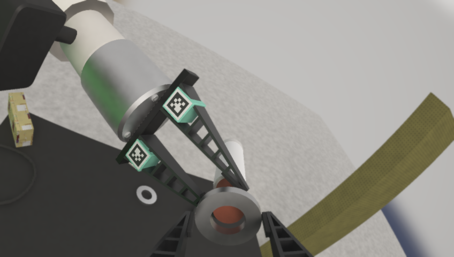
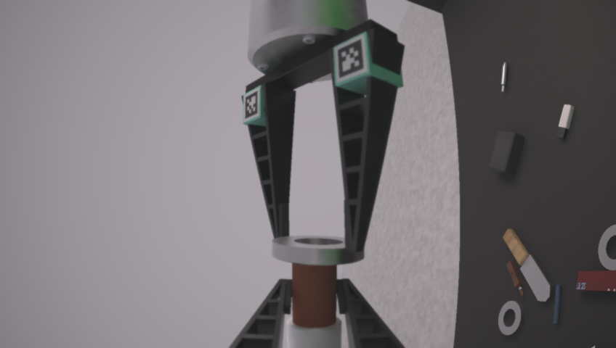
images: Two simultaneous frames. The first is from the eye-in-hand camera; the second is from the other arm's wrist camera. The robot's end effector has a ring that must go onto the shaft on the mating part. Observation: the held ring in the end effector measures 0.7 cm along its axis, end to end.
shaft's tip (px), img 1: [228, 211]
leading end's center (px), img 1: [228, 214]
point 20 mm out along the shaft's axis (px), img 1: [228, 230]
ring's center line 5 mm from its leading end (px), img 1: [228, 219]
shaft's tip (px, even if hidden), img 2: [314, 258]
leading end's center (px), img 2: [318, 256]
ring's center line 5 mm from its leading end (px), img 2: [318, 244]
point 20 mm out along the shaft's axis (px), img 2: [314, 212]
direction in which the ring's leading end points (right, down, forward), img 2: [-0.03, 1.00, -0.06]
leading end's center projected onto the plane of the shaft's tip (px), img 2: [318, 258]
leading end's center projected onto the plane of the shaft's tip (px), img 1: [228, 213]
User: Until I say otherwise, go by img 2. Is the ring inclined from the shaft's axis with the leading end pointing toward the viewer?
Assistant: no
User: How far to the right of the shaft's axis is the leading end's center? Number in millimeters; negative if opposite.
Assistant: 2
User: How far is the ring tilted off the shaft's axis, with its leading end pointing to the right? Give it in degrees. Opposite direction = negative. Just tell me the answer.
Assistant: -2
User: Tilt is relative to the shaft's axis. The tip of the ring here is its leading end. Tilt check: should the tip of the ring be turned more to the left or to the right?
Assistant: right
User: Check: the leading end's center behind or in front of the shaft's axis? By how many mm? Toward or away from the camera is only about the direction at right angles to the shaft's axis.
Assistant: 1 mm behind
